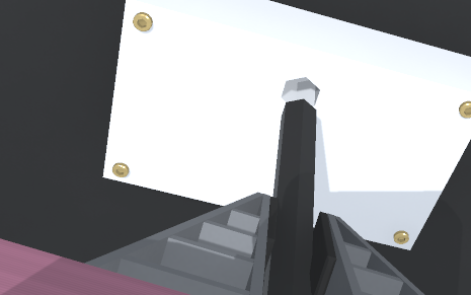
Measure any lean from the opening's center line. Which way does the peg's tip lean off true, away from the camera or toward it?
Toward
